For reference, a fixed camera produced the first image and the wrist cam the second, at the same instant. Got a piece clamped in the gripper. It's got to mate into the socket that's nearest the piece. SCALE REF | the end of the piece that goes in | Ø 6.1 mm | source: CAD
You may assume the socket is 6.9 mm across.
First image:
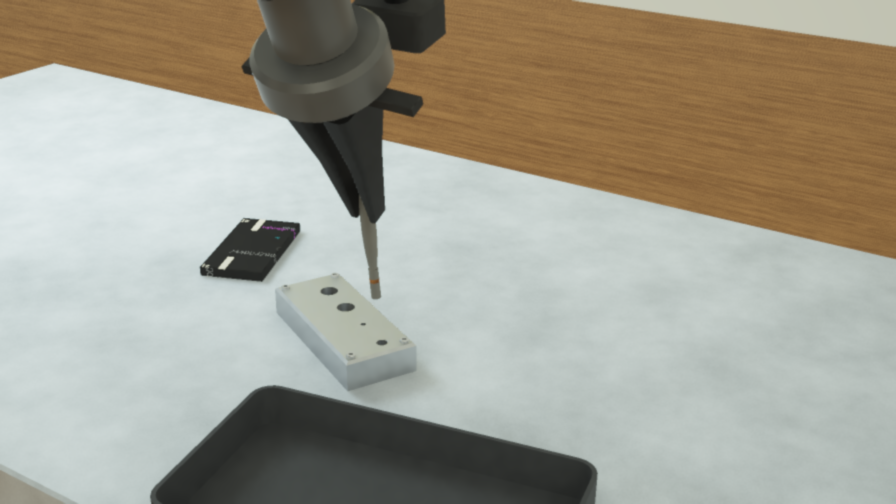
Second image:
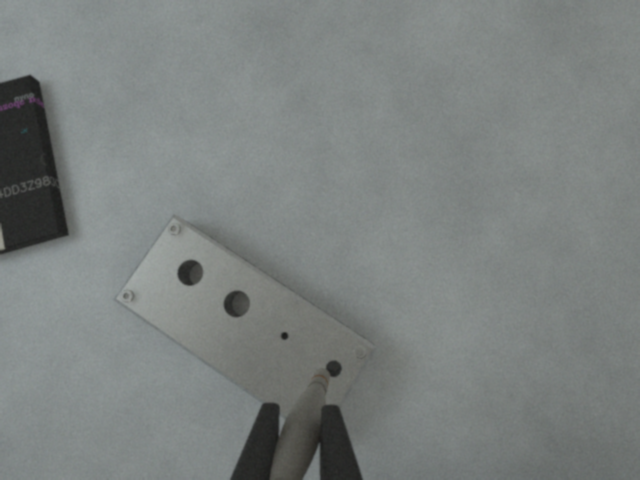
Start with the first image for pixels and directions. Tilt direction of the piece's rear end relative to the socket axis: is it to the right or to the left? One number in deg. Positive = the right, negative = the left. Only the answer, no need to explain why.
-4

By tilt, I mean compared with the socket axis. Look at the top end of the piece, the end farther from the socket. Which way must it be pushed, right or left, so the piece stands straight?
Right

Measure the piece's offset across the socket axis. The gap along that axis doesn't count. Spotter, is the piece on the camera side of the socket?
No

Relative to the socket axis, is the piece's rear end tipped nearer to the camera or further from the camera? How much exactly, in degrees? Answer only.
0°

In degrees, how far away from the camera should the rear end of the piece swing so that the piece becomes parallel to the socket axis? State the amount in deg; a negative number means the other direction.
0

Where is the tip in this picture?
[376, 297]

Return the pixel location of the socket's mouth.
[381, 342]

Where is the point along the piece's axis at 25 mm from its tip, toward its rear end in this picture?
[372, 259]

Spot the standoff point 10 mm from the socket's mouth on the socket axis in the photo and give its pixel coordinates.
[381, 327]

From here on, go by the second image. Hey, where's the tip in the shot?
[321, 376]

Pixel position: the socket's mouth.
[333, 368]

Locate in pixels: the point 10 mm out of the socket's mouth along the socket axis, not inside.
[334, 373]

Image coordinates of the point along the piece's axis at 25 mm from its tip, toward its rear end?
[314, 396]

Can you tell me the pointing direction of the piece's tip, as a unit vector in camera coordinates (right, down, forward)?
[0.09, 0.11, 0.99]

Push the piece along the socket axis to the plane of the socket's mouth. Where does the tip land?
[323, 363]

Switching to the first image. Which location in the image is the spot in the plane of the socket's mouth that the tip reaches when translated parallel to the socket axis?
[377, 338]
